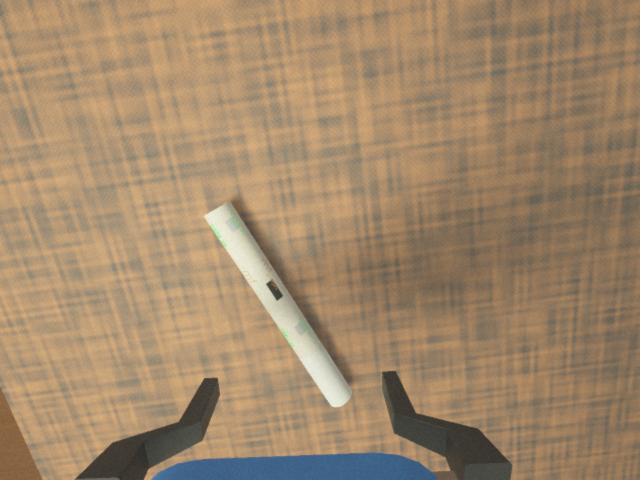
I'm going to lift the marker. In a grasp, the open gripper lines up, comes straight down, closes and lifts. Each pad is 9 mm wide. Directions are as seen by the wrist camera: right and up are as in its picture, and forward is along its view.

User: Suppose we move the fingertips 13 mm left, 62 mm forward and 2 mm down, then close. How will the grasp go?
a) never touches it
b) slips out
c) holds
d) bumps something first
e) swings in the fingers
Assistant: c

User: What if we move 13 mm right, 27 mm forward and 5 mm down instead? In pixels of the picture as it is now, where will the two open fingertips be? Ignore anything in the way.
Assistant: [259, 374] and [397, 369]

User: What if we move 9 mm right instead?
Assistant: [239, 387] and [402, 381]

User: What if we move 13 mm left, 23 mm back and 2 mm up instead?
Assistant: [166, 407] and [356, 400]

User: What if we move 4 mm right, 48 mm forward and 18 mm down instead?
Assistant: [250, 383] and [374, 379]

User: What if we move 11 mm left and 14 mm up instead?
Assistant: [193, 354] and [356, 348]

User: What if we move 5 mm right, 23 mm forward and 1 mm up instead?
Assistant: [243, 366] and [384, 360]

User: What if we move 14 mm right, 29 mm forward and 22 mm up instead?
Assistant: [261, 320] and [398, 315]

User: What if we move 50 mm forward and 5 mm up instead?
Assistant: [244, 341] and [366, 336]
